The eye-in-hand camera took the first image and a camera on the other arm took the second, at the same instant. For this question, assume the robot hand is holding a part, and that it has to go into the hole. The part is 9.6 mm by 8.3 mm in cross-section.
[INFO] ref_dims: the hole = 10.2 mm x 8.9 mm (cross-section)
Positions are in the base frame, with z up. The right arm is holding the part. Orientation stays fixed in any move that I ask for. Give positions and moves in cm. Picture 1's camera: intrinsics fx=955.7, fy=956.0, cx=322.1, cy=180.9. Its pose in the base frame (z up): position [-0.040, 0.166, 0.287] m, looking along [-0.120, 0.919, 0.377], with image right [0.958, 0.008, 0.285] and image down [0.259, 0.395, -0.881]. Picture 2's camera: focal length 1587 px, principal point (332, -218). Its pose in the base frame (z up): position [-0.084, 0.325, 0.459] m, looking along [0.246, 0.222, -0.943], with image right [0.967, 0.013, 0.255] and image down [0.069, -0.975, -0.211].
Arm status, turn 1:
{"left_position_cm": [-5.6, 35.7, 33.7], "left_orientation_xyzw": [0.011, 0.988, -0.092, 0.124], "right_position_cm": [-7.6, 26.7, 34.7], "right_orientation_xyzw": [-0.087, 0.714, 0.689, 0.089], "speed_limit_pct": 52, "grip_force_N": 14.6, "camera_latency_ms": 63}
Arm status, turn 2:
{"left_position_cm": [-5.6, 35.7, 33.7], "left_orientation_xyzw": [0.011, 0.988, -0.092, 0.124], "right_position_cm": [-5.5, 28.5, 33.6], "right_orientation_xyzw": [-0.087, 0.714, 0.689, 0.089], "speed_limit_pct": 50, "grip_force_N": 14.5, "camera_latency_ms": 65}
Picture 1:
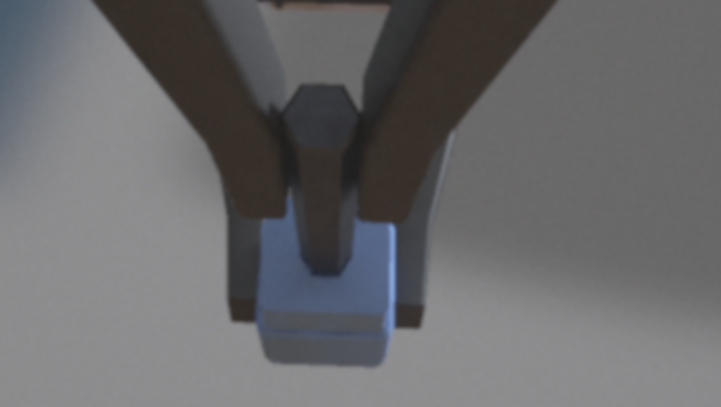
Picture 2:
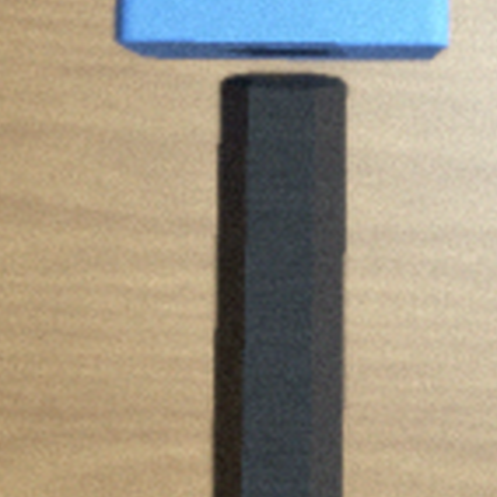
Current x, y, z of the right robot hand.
[-5.5, 28.5, 33.6]
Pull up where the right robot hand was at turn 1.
[-7.6, 26.7, 34.7]
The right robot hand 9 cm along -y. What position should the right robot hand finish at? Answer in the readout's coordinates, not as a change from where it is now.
[-5.5, 19.5, 33.6]
